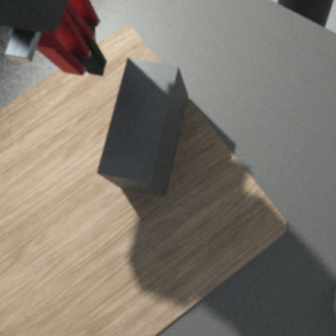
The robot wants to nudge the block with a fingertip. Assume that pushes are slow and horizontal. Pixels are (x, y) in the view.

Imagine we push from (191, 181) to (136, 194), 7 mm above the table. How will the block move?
It slides, and turns clockwise by about 35° (seen from above).
